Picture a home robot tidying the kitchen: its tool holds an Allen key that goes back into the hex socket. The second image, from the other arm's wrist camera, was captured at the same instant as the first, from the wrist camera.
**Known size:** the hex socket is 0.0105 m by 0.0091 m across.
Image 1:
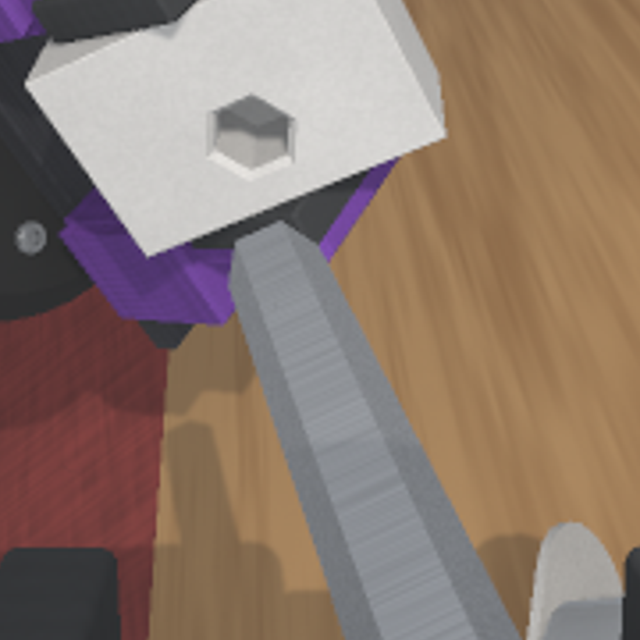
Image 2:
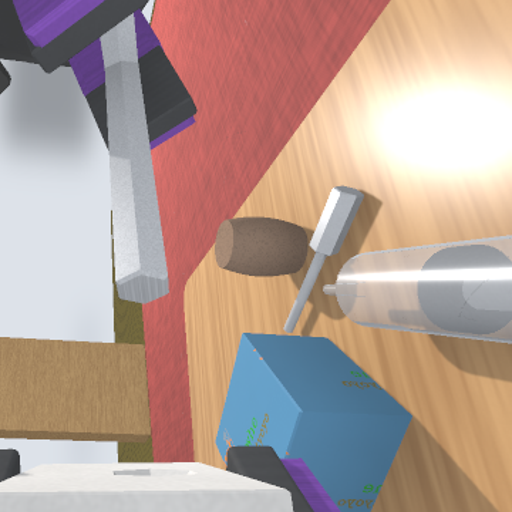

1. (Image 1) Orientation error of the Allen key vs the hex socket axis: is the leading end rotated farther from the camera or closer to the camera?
farther

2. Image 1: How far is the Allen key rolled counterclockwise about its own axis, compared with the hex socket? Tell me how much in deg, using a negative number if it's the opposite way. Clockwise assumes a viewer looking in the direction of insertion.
-8

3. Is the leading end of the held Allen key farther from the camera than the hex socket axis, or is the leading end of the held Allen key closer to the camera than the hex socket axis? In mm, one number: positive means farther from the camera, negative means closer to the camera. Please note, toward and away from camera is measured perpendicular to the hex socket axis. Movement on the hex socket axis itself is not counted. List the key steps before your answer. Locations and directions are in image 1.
Image 1: leading end at (272, 262), hex socket at (251, 138)
Image 2: leading end at (143, 289), hex socket at (153, 472)
Let g be the gap along the axis, d the offset away from image 1's camera, and s the offset to the right in image 1
s ≈ 4.2 mm
In image 1 it looks 11.9 mm out along the axis: 0.52 g + 0.85 d - 0.03 s = 11.9
In image 2 it looks 27.8 mm out along the axis: 1.0 g - 0.04 d + 0.06 s = 27.8
Solving: g = 27.4 mm, d = -2.6 mm
Answer: -2.6

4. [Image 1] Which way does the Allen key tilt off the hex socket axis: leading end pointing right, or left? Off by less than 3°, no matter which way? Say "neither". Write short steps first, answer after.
Leading end at (272, 262)
30 mm back along its center line: (349, 445)
If it were straight, that would be at (244, 498)
The difference has a component of 94.4 px right
At about 12.95 px/mm, that's 94.4 / 12.95 = 7.3 mm
Its back end leans asin(7.3 / 30) = 14° that way, so its leading end points left
Answer: left
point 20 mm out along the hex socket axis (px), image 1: (235, 234)
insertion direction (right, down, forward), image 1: [0.04, -0.51, 0.86]
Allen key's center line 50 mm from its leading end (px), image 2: (126, 115)
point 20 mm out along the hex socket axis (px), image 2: (146, 327)
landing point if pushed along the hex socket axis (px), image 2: (151, 469)
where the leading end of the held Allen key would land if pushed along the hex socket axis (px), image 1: (288, 124)

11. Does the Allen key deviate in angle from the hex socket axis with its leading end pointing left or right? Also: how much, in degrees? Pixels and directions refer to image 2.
right, 2°

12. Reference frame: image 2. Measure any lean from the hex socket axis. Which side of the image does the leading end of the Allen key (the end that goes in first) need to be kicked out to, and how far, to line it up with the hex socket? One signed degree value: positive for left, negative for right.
2°
